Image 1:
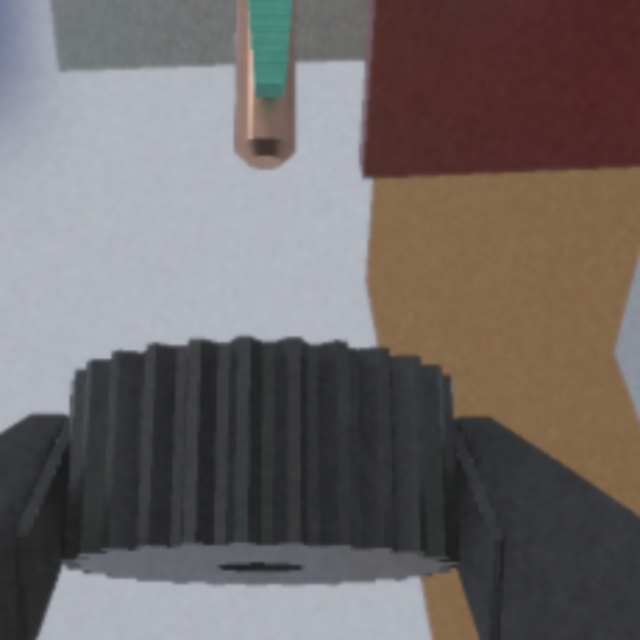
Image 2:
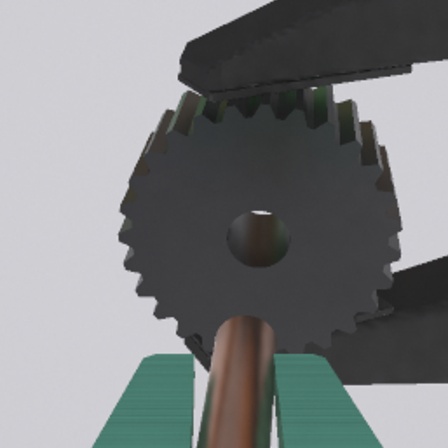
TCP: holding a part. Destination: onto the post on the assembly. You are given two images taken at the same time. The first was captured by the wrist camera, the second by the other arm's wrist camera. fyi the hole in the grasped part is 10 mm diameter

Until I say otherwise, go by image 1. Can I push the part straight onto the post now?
Yes. It's lined up and straight, so slide it straight on.
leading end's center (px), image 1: (262, 386)
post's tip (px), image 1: (264, 163)
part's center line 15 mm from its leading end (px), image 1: (261, 515)
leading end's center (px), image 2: (258, 239)
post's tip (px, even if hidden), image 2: (246, 335)
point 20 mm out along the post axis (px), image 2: (255, 265)
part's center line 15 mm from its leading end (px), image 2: (262, 201)
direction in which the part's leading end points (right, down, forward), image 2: [-0.09, 0.37, -0.93]
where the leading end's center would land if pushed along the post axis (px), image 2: (246, 335)
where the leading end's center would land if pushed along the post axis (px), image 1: (264, 163)
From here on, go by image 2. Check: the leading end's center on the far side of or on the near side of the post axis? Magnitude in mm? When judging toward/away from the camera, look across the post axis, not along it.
0.0 mm
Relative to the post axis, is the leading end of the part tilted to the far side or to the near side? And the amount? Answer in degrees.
0.0°
